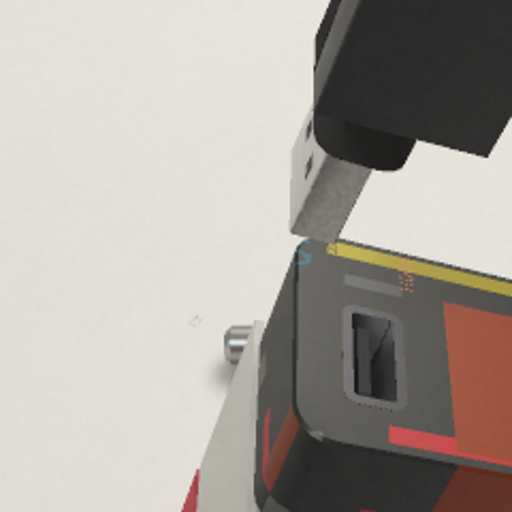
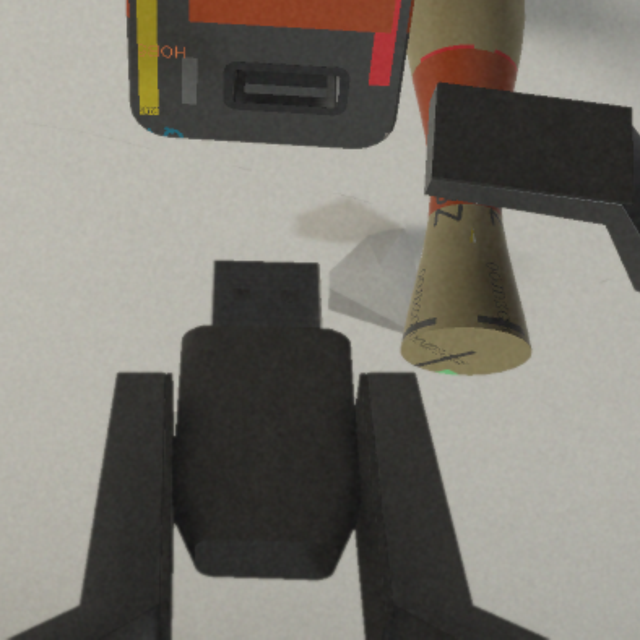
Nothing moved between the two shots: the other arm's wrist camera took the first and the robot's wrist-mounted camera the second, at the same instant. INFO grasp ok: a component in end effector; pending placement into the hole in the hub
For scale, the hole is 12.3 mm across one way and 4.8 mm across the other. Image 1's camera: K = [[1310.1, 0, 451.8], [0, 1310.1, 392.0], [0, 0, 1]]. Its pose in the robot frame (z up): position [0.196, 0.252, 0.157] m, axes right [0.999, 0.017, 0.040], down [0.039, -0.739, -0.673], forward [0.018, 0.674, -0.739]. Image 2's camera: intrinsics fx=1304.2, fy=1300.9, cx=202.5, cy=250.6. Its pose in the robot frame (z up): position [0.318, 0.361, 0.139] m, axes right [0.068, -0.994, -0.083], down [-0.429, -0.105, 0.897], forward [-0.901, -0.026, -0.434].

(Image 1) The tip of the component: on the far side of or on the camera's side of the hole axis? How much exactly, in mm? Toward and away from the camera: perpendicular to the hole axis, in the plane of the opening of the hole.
Camera's side, 3 mm
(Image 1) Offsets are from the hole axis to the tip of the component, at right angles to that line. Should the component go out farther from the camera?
Yes
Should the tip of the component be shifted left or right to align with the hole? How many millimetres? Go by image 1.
Right, 12 mm
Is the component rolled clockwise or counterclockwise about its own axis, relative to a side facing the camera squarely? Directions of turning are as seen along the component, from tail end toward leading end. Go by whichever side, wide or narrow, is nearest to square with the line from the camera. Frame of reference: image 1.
Counterclockwise
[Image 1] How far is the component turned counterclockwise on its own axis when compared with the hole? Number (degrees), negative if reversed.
1
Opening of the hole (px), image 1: (374, 356)
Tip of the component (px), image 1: (312, 197)
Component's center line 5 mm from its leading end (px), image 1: (329, 159)
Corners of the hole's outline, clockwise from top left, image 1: (351, 312), (392, 321), (397, 403), (354, 394)
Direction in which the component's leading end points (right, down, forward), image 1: [-0.41, 0.60, 0.69]
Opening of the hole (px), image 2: (285, 88)
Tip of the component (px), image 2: (265, 274)
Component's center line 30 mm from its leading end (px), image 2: (265, 488)
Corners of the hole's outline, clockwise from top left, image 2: (233, 69), (340, 75), (336, 107), (232, 101)
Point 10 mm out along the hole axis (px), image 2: (282, 144)
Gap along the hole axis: 18 mm
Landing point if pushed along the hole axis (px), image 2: (273, 167)
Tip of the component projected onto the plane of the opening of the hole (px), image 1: (262, 327)
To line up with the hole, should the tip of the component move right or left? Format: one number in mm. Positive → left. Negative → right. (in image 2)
-1
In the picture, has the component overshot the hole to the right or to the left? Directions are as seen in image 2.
It has overshot to the left.
